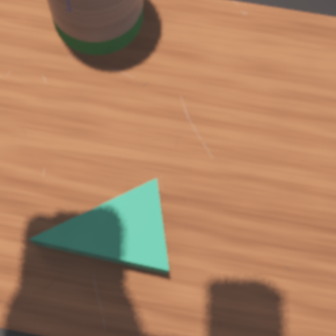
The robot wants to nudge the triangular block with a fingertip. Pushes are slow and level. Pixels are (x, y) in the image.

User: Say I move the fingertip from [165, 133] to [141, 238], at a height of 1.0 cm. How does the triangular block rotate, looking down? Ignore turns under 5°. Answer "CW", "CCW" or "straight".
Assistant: CW
